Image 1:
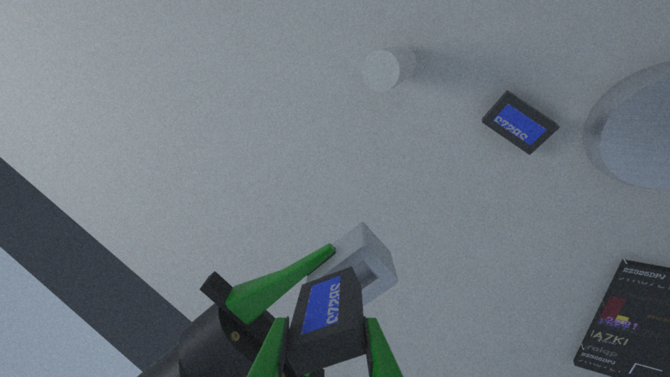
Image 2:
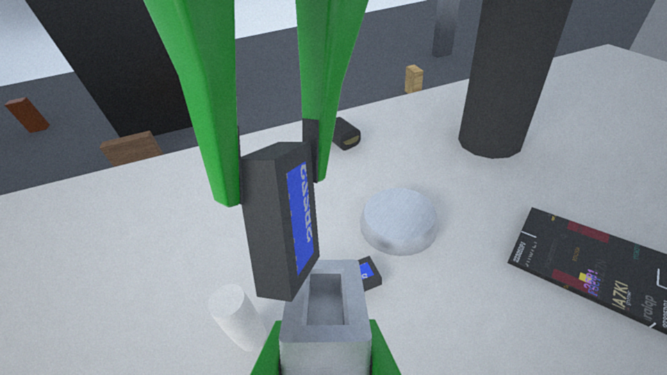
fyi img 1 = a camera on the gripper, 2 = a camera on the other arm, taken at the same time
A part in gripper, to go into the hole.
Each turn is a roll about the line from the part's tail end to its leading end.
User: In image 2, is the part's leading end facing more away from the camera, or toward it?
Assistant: away

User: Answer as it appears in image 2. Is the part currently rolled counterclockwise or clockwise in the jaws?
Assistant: counterclockwise
